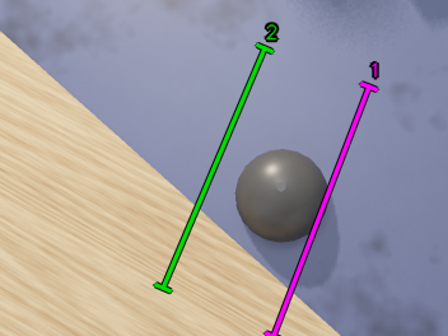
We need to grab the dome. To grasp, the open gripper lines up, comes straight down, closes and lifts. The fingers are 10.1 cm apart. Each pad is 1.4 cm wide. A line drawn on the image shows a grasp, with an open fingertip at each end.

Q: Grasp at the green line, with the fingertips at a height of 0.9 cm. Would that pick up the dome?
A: No
